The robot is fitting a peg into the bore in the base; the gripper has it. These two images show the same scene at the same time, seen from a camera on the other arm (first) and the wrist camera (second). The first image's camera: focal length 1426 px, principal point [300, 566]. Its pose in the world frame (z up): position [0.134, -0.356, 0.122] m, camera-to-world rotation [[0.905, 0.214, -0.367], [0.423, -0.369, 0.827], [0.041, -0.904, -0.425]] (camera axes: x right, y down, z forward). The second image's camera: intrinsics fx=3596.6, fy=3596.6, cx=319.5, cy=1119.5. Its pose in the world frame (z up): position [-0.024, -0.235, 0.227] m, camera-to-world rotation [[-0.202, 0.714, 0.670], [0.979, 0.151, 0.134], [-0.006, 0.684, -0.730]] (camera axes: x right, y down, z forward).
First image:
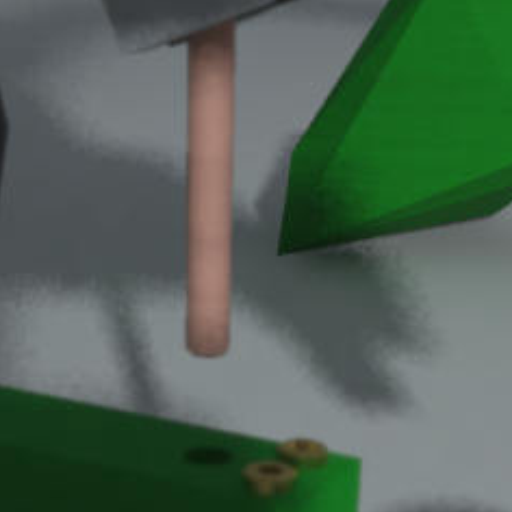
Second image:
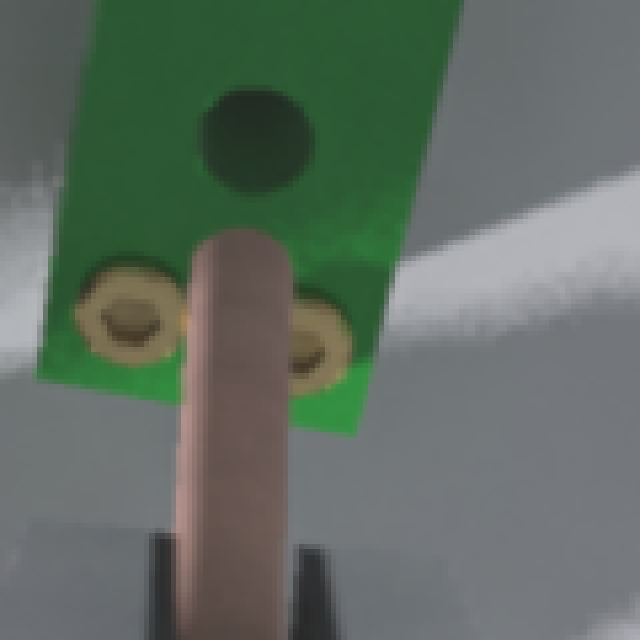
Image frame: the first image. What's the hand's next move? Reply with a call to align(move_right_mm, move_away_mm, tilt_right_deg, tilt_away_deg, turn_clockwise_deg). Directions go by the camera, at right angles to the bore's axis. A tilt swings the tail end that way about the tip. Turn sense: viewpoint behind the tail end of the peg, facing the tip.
align(0.1, 0.3, 0, 0, 0)

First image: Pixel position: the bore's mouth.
[207, 455]

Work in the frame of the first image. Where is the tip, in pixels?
[207, 352]

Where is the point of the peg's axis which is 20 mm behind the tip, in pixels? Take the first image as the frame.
[210, 166]

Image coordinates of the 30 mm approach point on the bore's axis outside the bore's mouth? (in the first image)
[211, 187]

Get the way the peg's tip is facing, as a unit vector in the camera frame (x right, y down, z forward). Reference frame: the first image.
[-0.04, 0.90, 0.43]

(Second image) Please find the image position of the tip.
[242, 268]

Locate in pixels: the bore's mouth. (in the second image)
[254, 143]

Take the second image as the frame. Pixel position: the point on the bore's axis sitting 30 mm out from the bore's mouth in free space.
[241, 479]

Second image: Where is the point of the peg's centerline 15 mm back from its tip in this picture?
[234, 443]

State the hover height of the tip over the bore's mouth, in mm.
12

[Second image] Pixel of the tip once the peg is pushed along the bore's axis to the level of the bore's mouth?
[247, 142]

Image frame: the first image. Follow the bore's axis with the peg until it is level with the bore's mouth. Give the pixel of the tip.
[206, 456]
